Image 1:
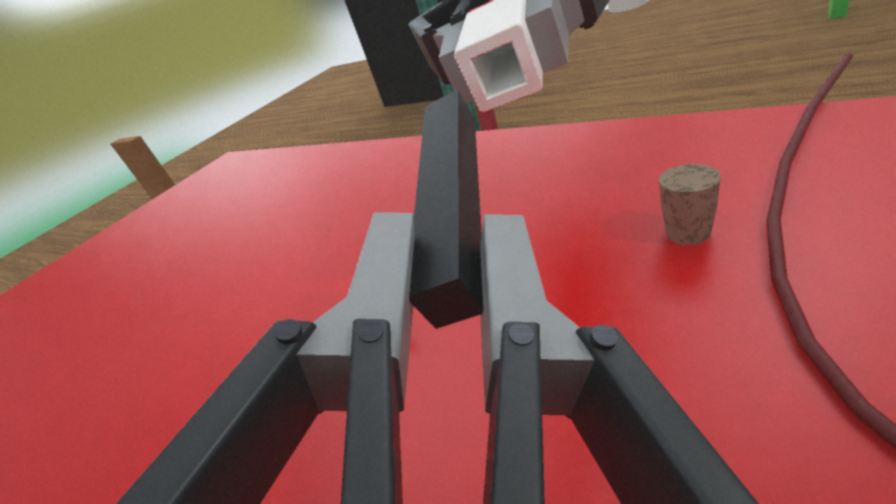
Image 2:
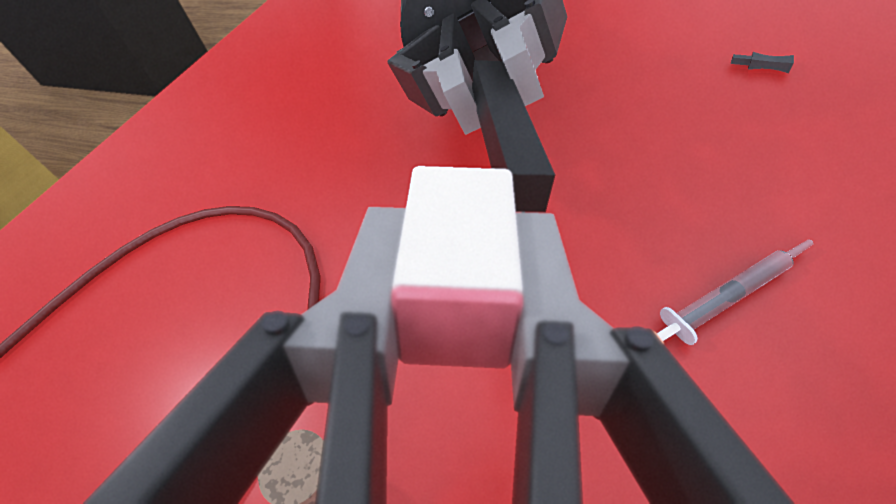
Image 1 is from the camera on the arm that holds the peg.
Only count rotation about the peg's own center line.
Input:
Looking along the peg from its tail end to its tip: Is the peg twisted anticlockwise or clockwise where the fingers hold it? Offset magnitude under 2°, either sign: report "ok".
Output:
Anticlockwise
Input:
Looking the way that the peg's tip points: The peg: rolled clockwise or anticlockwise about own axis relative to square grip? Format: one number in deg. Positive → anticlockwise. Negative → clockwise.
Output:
+30
